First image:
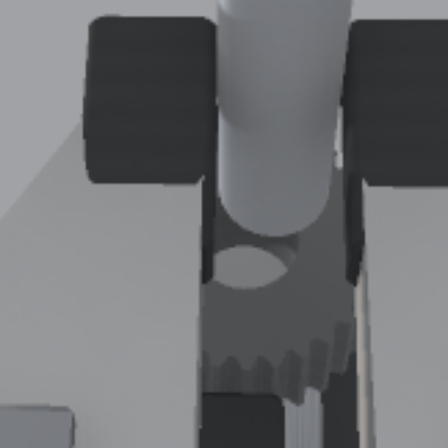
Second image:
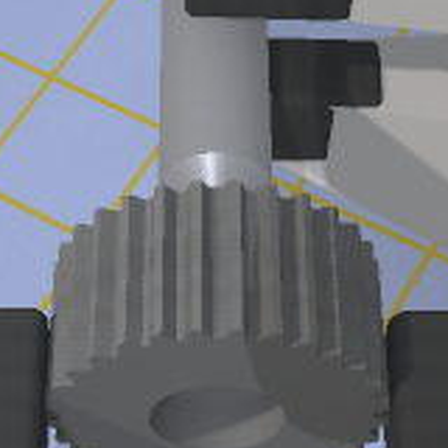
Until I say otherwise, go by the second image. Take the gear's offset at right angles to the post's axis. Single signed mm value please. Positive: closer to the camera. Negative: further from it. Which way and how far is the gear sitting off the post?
2
